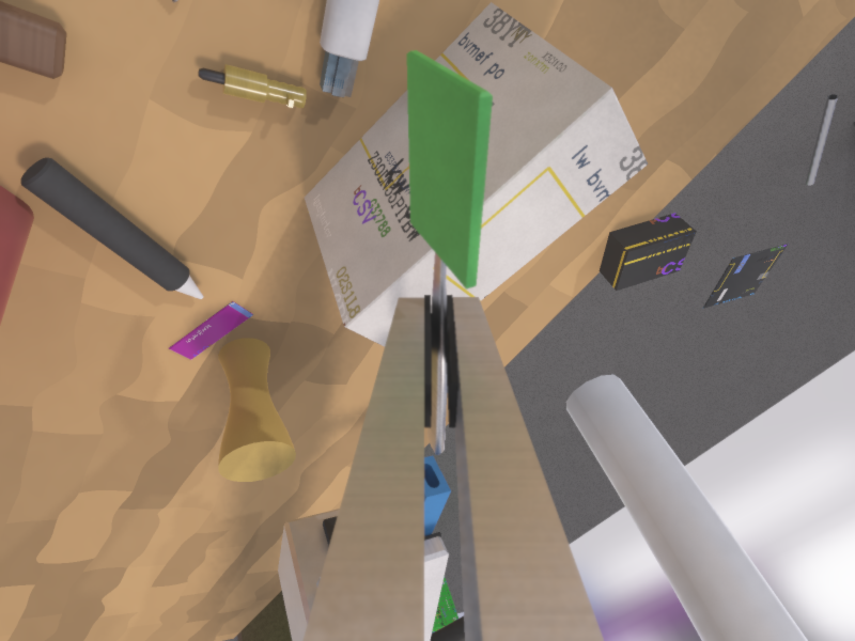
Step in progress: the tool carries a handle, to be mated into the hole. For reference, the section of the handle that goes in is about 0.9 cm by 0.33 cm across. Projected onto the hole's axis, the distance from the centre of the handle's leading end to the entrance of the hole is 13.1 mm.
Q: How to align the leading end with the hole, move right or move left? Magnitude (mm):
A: 1.6 mm right

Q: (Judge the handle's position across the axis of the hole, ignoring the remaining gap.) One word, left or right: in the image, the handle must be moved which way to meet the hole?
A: right

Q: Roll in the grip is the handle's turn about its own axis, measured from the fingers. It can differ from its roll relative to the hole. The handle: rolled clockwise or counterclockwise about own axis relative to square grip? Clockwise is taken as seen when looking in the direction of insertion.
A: Counterclockwise

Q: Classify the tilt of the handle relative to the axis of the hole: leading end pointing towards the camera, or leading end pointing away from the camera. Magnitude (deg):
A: 9.9° away

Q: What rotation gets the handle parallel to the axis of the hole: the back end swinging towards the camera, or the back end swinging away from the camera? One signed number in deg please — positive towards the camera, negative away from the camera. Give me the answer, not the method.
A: -9.9

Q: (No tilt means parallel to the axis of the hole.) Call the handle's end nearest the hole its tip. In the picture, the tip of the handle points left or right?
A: right

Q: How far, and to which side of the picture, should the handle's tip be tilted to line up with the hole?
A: 11.2° to the left
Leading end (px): (435, 448)
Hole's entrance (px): (429, 475)
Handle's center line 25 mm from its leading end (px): (436, 401)
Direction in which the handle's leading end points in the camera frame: [0.00, 0.75, 0.66]
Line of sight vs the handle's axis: 34.0°
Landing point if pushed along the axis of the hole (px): (426, 472)
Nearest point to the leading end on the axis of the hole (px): (439, 451)
